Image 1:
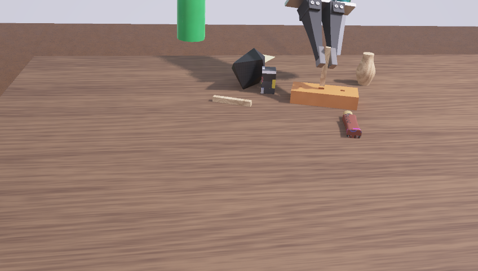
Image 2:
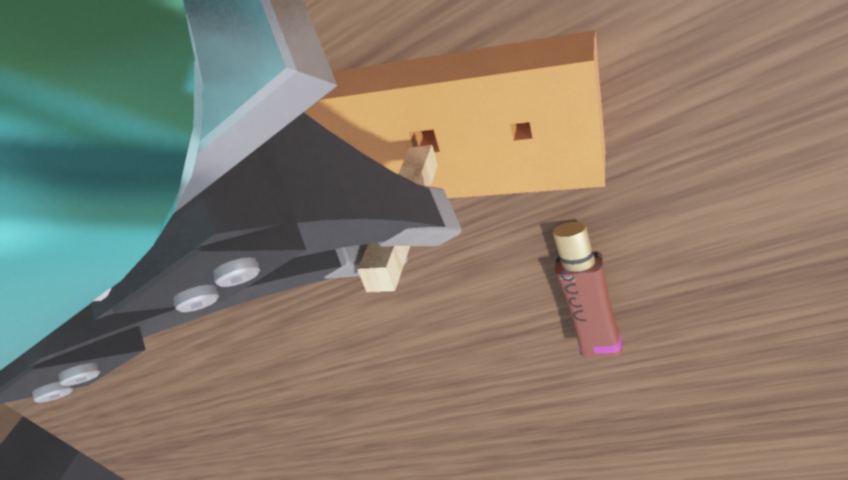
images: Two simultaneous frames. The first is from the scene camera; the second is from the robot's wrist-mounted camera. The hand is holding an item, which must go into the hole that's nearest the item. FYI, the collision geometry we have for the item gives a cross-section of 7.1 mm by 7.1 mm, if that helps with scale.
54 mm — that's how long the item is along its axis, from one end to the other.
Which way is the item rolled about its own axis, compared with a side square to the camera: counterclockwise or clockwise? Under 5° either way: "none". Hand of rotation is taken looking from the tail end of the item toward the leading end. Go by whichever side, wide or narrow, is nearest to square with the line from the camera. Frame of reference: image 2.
counterclockwise
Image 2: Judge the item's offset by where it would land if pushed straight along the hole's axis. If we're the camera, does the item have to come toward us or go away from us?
toward us
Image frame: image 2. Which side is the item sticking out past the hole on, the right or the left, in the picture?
right
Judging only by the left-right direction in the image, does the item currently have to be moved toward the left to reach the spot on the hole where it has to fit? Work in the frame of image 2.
Yes
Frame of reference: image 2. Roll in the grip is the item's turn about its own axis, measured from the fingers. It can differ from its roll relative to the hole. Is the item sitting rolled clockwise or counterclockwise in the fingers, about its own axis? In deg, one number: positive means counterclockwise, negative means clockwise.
-24.7
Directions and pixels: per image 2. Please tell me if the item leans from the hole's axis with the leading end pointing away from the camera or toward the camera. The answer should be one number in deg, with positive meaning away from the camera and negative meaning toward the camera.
3.2
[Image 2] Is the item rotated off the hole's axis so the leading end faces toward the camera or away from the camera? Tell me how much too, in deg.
away, 3.2°
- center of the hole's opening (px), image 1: [321, 88]
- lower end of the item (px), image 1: [322, 85]
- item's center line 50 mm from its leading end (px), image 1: [327, 49]
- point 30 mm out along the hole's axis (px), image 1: [323, 67]
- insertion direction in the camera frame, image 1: [-0.04, 0.90, 0.43]
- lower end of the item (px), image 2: [423, 156]
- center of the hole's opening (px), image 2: [424, 142]
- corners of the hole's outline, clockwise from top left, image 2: [408, 132], [433, 129], [440, 151], [415, 154]
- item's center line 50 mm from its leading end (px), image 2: [380, 269]
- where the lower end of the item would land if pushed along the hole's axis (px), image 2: [427, 147]
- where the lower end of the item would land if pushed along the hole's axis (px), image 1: [321, 88]
